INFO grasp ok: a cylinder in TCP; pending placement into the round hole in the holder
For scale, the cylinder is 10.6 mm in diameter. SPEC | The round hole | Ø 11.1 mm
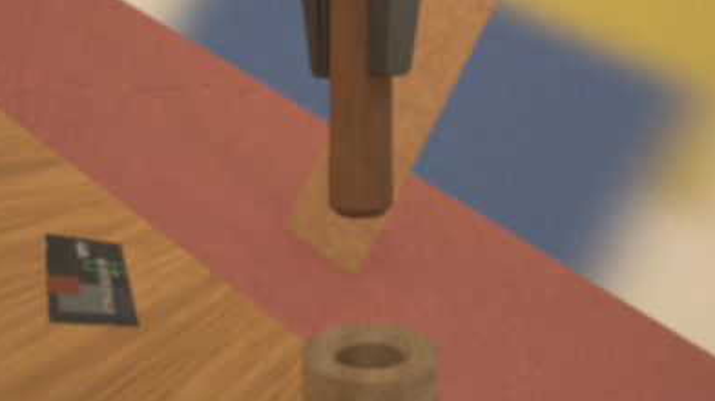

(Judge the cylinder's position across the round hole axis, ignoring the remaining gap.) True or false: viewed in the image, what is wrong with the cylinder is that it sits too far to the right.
False

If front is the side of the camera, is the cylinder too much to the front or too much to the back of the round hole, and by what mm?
Too much to the front, 1.4 mm.
